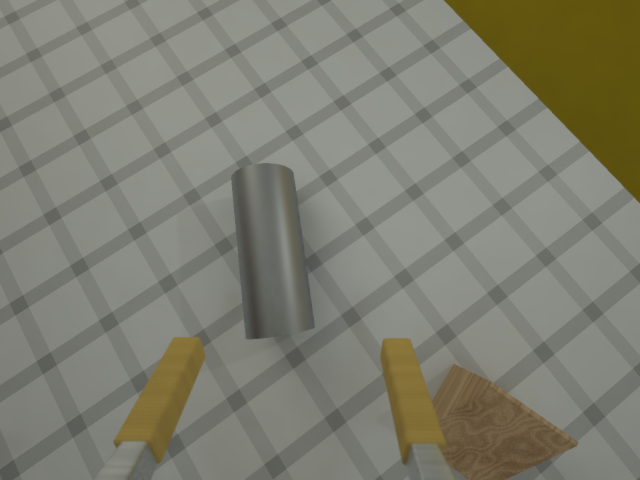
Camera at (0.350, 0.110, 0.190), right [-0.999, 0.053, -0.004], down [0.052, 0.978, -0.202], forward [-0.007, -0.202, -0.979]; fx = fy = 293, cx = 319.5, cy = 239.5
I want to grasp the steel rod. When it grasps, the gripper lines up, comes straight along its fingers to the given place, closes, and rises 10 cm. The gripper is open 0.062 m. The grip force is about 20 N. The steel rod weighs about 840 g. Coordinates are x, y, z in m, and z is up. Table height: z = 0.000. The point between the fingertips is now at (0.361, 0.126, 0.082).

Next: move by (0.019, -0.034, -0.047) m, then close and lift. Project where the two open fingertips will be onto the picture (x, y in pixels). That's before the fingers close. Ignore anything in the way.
(205, 267) and (321, 267)

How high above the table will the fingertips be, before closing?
0.034 m

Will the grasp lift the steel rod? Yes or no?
No
